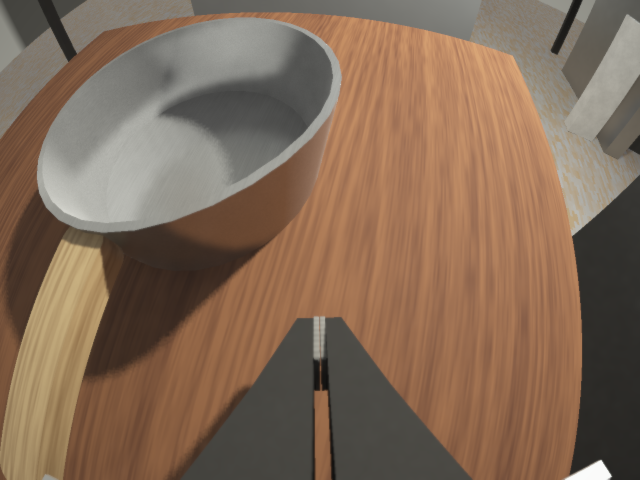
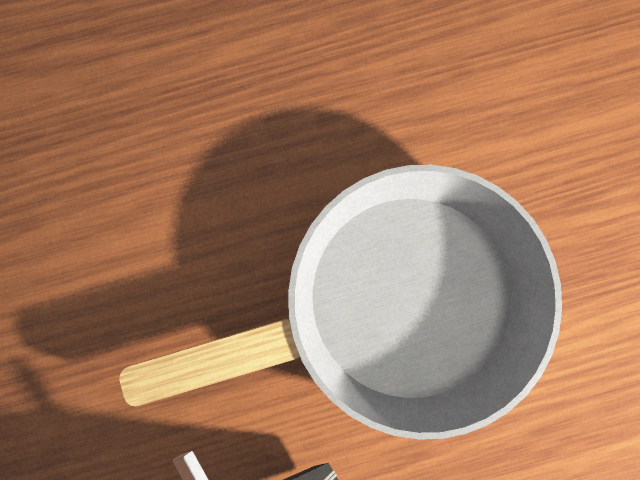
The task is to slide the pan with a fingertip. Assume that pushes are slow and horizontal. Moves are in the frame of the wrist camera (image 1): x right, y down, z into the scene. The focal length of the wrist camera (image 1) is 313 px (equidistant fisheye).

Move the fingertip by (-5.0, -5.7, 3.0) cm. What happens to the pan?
It slides along with almost no turn.

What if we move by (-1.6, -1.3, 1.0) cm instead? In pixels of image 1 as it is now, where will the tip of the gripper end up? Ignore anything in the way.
(275, 289)
